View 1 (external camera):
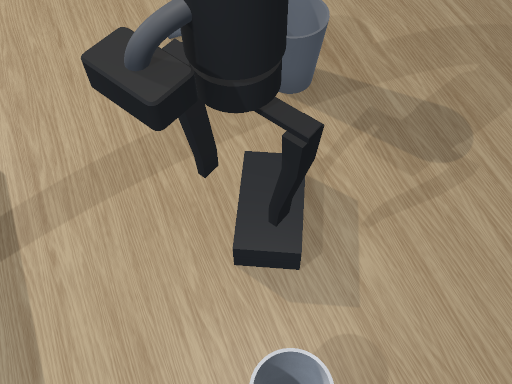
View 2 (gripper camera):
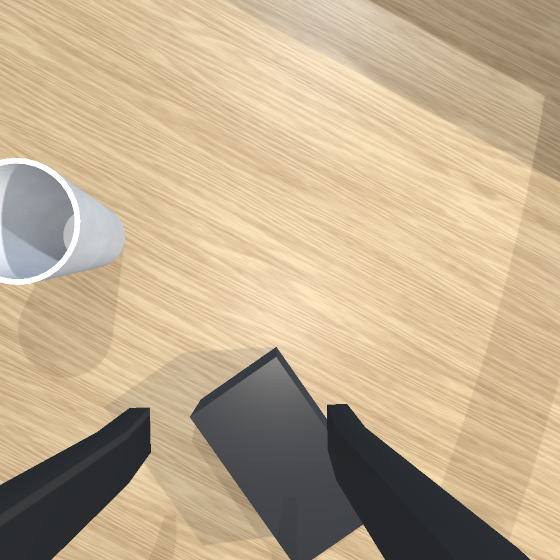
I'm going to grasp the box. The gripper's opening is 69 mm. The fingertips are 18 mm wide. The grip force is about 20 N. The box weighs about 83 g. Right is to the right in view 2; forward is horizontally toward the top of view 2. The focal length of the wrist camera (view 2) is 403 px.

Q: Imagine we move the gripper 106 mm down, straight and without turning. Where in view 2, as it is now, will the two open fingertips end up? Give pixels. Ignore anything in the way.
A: [202, 366] and [307, 364]

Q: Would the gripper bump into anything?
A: No

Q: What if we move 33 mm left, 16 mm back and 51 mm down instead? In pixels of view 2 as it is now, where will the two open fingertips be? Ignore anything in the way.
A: [118, 422] and [251, 420]

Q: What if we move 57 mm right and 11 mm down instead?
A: [294, 420] and [460, 417]

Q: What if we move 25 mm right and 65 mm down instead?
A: [234, 384] and [358, 382]

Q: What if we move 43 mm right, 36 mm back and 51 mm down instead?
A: [264, 460] and [397, 457]
